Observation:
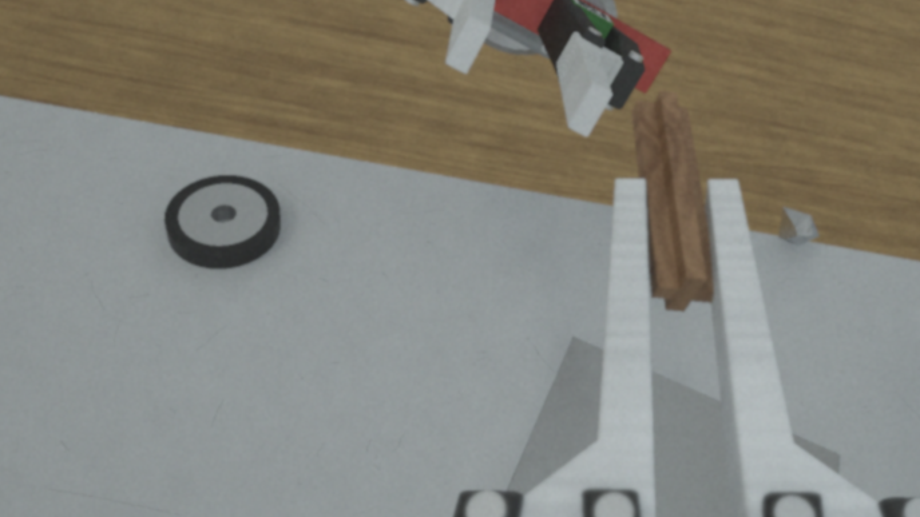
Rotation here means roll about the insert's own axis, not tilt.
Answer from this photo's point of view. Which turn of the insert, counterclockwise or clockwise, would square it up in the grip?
Counterclockwise

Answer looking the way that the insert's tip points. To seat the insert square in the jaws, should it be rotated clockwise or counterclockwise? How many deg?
Counterclockwise, 16°

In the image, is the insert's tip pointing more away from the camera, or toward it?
Away

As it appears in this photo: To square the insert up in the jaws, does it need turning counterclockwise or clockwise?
Counterclockwise
